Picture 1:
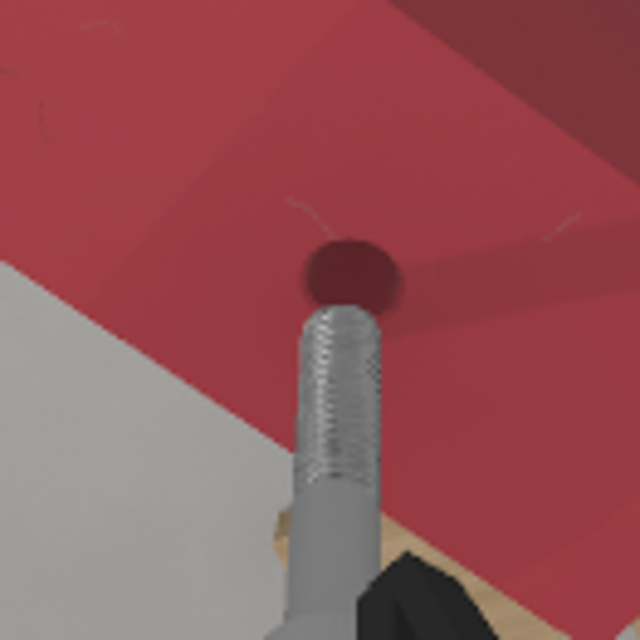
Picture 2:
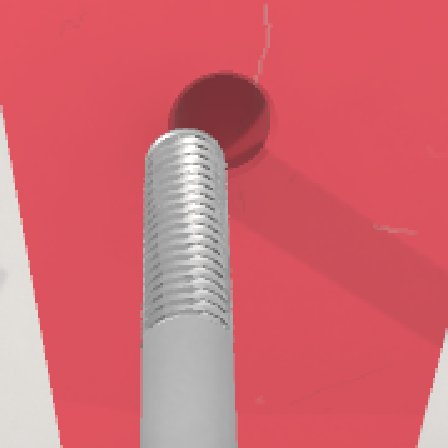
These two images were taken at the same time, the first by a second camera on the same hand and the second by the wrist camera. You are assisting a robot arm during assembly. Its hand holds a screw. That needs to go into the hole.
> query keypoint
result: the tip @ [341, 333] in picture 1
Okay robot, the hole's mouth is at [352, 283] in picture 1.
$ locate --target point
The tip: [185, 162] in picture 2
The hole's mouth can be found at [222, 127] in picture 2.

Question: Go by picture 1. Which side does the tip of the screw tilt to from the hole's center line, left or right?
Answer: Left
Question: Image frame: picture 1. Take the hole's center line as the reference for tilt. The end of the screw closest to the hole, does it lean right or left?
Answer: It leans left.
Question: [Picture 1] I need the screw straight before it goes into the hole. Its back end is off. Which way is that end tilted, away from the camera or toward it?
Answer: Away from the camera.
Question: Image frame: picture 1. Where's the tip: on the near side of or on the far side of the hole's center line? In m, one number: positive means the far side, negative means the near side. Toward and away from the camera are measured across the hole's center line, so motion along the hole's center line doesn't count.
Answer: +0.0041
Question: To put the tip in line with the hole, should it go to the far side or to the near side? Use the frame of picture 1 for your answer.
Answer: Near side
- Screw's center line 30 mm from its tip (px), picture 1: [333, 572]
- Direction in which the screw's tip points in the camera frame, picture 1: [-0.02, -0.47, 0.88]
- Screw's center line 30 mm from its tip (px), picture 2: [188, 408]
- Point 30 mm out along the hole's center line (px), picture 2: [235, 332]
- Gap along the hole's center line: 0.0028 m
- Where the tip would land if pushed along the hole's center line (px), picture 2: [184, 146]
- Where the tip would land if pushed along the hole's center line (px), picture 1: [345, 317]
